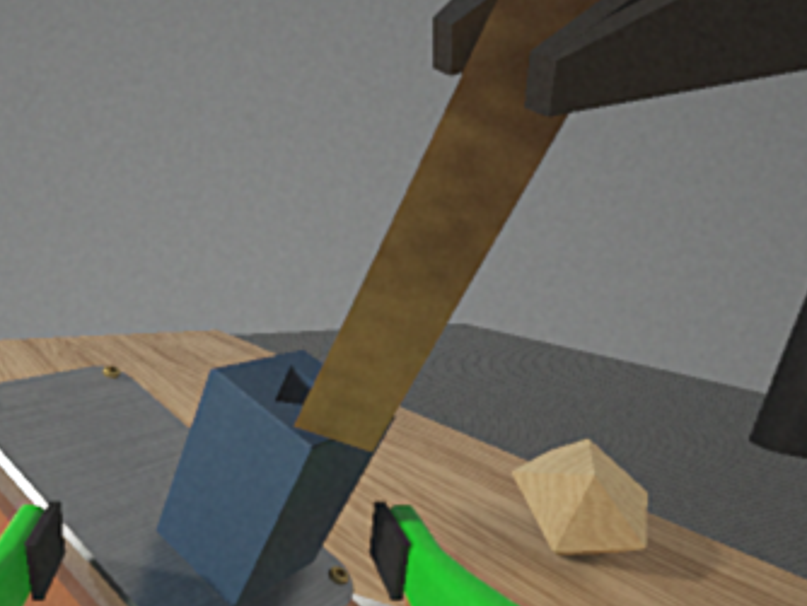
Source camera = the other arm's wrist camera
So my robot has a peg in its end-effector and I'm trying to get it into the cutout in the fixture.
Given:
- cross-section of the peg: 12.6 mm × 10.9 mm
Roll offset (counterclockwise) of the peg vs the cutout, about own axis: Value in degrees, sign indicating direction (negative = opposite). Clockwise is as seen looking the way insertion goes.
-17.9
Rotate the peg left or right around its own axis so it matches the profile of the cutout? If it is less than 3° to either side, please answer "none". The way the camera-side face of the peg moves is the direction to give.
right
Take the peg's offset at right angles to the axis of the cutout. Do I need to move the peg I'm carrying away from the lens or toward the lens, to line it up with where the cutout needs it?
I need to move it away from the lens.
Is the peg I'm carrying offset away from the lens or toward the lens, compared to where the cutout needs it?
It's offset toward the lens.
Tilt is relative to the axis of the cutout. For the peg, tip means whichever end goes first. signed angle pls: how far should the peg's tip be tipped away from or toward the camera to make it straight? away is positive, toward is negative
+1.8°
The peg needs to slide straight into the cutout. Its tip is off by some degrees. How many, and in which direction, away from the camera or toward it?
1.8 degrees, toward the camera.
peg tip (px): (331, 426)
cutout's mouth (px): (306, 392)
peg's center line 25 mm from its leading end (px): (413, 269)
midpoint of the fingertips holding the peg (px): (487, 65)
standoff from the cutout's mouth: 2.6 mm
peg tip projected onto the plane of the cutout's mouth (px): (324, 440)
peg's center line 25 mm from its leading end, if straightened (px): (409, 269)
